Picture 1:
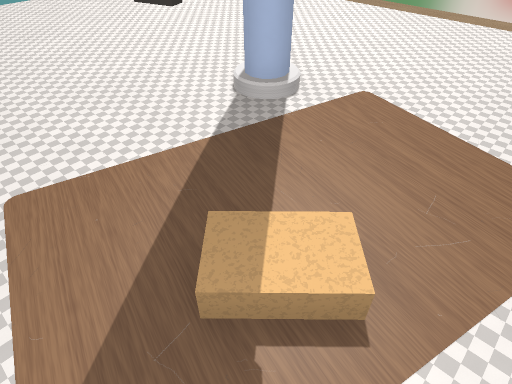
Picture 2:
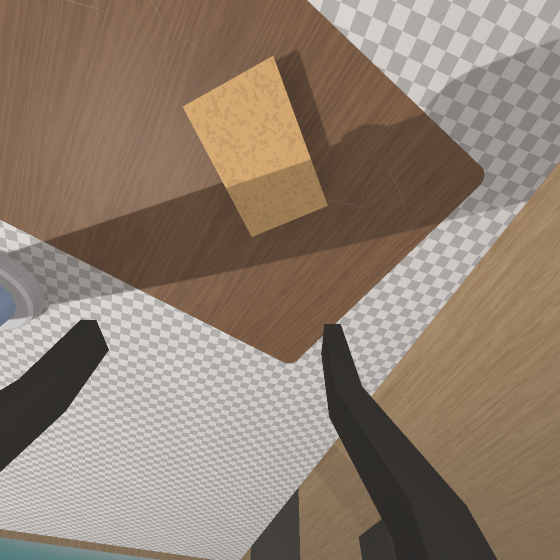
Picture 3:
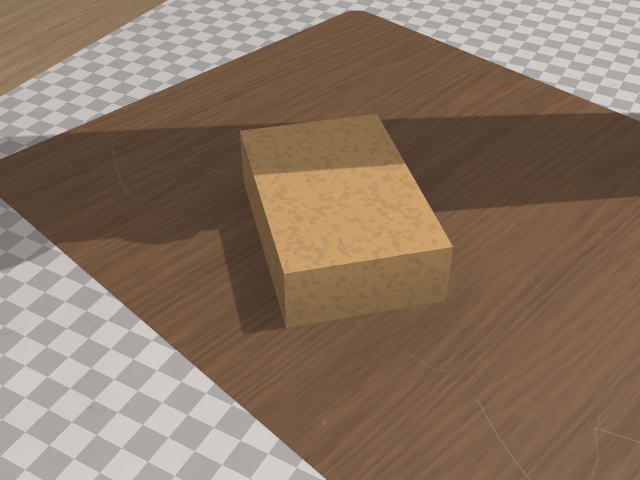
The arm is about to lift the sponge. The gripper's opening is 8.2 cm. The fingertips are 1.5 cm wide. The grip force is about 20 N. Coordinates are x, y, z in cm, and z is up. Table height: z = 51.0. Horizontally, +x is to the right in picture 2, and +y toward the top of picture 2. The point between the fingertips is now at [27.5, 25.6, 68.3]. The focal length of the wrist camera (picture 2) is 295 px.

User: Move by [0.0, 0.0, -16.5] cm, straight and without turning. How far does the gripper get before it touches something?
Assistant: About 14.5 cm
